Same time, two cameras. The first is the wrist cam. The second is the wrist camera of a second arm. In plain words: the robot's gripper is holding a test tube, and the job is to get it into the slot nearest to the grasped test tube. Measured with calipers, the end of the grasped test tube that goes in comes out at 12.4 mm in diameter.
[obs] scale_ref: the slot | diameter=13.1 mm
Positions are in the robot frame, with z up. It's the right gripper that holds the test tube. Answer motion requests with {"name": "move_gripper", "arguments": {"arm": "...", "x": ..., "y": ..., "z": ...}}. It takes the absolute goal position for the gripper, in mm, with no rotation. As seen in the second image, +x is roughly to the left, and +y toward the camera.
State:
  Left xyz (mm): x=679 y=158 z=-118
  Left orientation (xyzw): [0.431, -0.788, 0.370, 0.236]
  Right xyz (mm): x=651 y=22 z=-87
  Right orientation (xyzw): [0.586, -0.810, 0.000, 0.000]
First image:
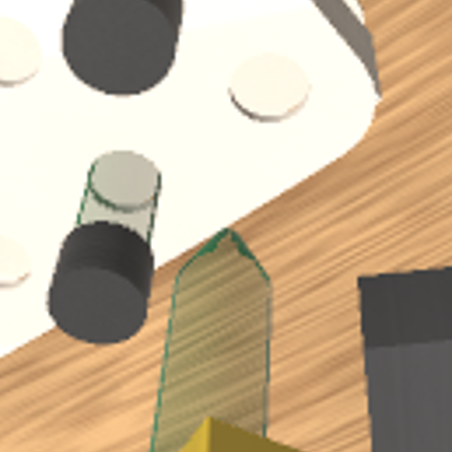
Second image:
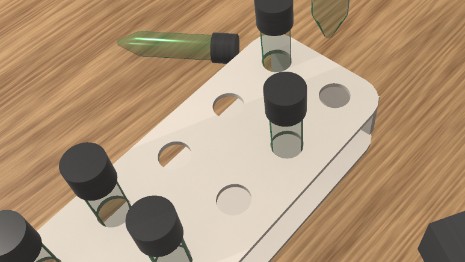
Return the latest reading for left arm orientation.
[0.431, -0.788, 0.370, 0.236]

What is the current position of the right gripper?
x=651 y=22 z=-87

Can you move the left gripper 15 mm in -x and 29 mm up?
{"name": "move_gripper", "arguments": {"arm": "left", "x": 664, "y": 158, "z": -89}}
